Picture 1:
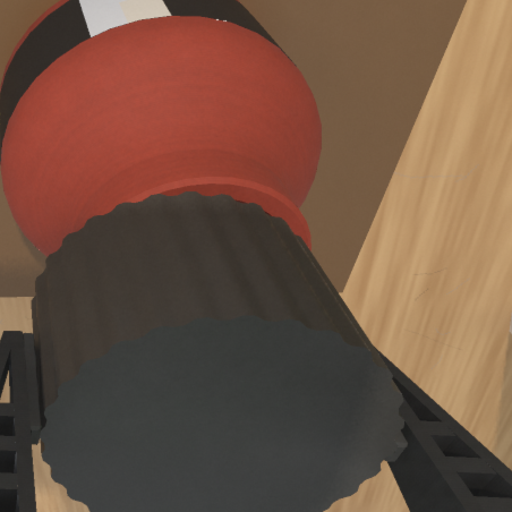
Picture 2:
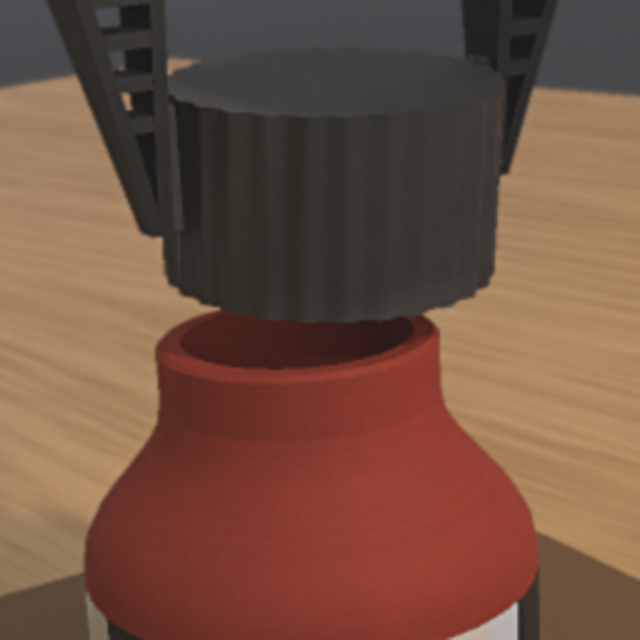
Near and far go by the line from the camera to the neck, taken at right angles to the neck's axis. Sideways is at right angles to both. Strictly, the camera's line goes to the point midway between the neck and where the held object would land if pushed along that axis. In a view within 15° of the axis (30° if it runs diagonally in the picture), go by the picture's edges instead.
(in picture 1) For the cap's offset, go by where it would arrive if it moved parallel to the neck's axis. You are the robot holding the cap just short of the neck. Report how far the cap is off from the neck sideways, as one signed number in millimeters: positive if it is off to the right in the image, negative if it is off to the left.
-6.3 mm
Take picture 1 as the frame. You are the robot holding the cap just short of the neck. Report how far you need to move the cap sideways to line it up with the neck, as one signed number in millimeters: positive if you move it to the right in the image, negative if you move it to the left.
+6.3 mm
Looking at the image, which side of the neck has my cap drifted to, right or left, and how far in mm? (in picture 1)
Left, 6.3 mm
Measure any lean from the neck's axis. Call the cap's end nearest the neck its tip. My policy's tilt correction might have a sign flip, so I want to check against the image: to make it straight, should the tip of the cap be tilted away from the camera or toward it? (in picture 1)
The tip should be tilted toward the camera.
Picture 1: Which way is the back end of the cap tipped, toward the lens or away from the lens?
Toward the lens
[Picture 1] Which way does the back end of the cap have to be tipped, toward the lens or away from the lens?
Away from the lens
